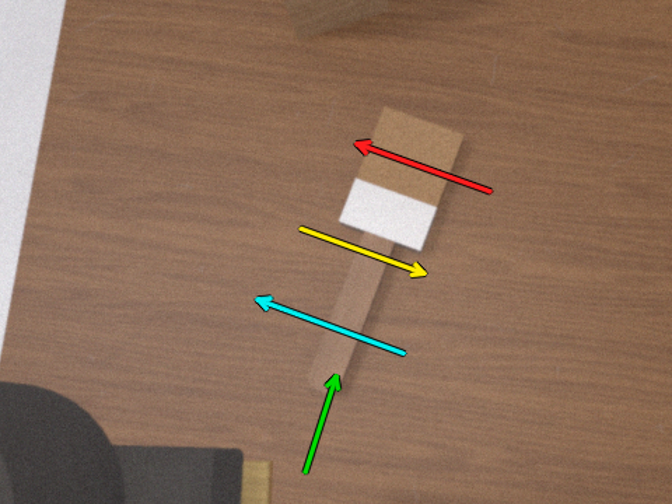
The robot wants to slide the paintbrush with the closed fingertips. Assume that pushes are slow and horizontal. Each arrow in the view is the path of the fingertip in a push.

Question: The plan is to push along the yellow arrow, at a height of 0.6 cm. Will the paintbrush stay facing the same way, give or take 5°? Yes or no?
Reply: No
